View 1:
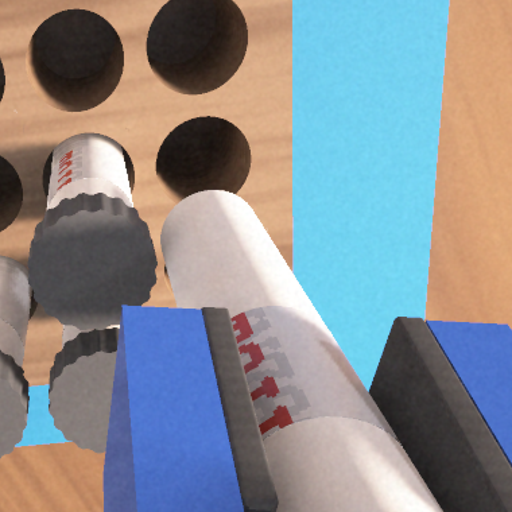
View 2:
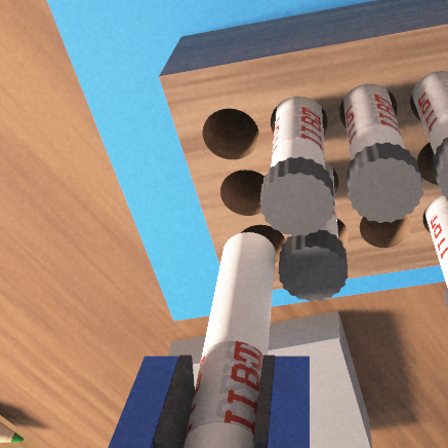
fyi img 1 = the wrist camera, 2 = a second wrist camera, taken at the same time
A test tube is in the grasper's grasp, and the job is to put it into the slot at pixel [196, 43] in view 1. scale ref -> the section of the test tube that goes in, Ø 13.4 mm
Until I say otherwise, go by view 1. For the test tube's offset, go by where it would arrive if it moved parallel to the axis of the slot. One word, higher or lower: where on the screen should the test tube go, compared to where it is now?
higher
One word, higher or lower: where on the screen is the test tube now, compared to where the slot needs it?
lower
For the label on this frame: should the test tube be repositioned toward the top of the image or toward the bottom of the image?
Top
